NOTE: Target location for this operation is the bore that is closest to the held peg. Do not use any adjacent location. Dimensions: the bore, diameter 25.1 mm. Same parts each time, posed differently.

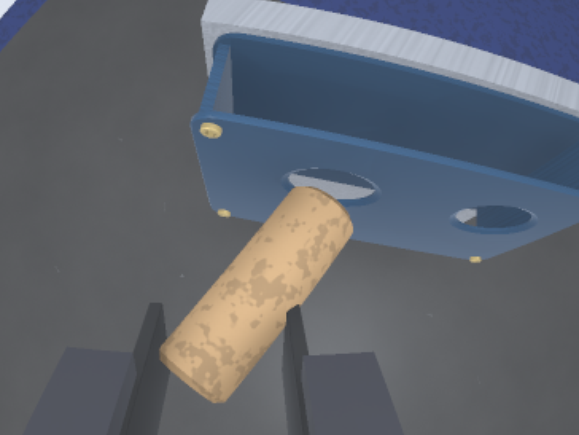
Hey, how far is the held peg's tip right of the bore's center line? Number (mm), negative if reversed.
-0.9

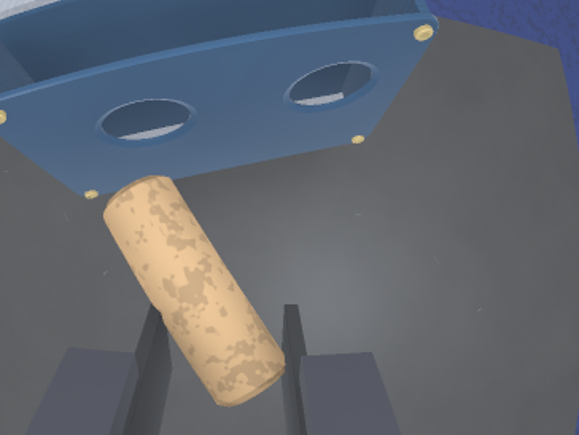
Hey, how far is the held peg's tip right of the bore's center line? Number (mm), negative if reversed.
-5.8

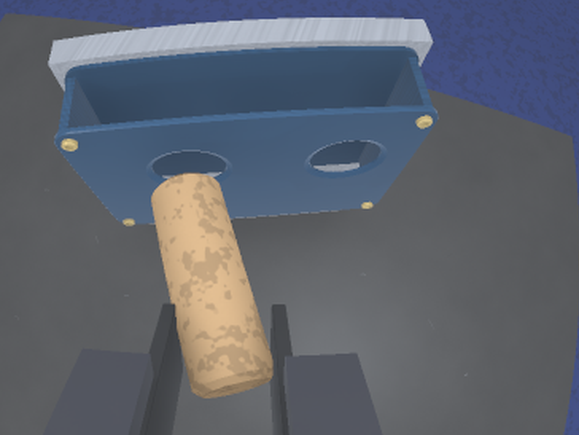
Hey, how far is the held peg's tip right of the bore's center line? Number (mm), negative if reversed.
-1.5

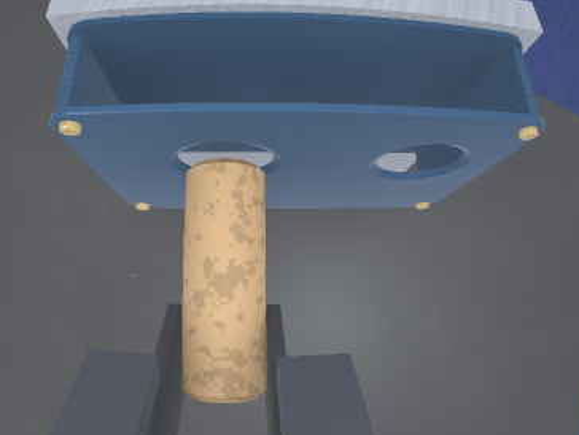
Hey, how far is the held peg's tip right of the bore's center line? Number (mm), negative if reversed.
0.0

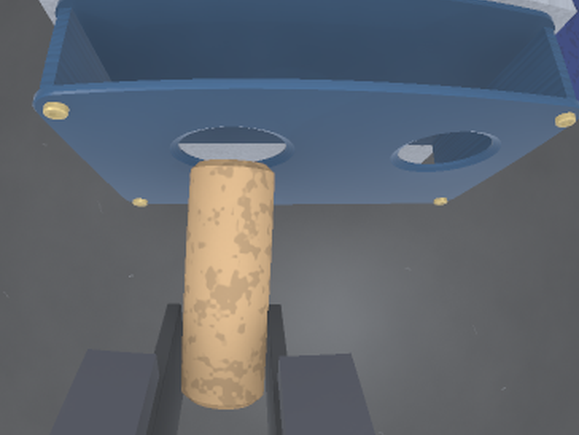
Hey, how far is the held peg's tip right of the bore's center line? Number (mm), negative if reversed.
0.2

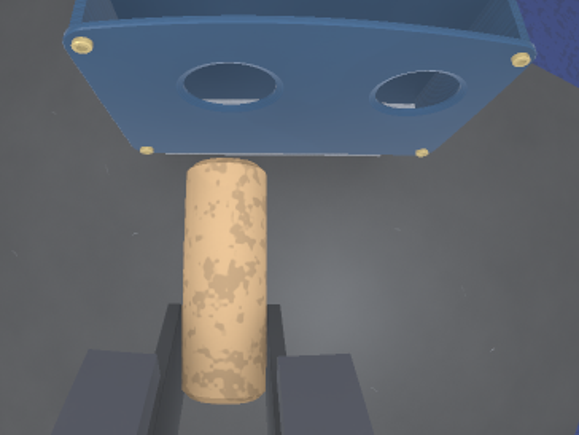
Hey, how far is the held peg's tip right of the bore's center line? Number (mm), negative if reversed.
-0.4
